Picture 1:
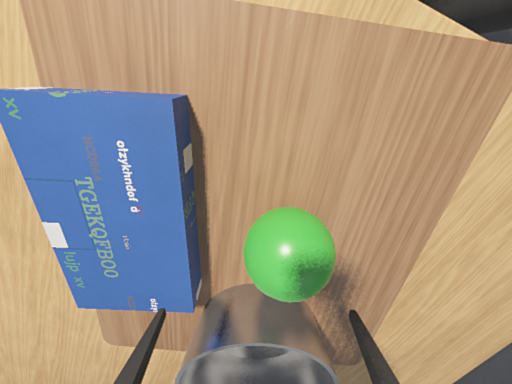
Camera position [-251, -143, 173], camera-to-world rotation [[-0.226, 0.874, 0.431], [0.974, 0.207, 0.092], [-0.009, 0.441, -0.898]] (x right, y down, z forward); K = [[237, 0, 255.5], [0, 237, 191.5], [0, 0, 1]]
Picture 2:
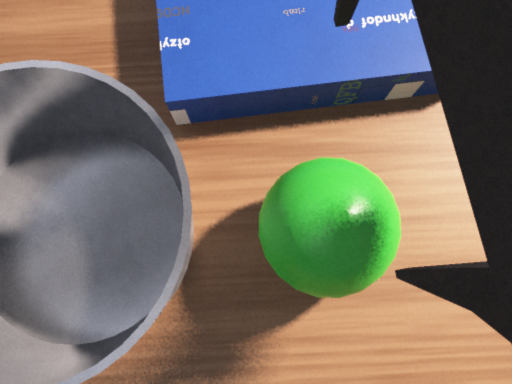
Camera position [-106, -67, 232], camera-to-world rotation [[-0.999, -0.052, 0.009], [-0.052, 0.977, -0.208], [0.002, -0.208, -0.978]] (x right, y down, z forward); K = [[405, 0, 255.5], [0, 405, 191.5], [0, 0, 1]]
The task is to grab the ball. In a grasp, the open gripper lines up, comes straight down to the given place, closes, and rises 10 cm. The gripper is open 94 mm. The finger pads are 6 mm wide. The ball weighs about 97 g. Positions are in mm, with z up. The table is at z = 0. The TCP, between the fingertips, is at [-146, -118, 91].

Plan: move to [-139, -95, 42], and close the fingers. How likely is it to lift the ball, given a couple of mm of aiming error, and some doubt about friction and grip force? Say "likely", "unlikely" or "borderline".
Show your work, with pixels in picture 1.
Open fingertips: [221, 260] and [351, 261]
Their height above the table: 42 mm
Way in: clear.
The fingers overlap it by 26 mm from their tips.
Width at the pads: 64 mm
Once gripped, the pads press on it about 10° from head-on.
Weight: about 97 g
Center of mass: [288, 252], 2 mm horizontally from the middle of where it's gripped
The pads can hold that.
Answer: likely
